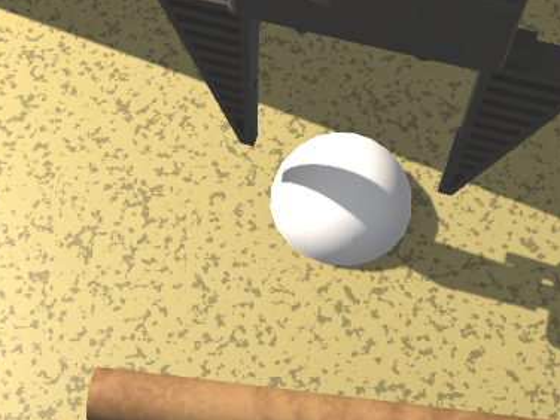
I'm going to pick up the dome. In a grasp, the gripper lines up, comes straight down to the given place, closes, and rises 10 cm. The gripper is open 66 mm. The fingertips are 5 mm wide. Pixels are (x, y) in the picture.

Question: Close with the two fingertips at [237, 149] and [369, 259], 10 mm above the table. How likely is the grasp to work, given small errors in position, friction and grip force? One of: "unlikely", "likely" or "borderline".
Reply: unlikely
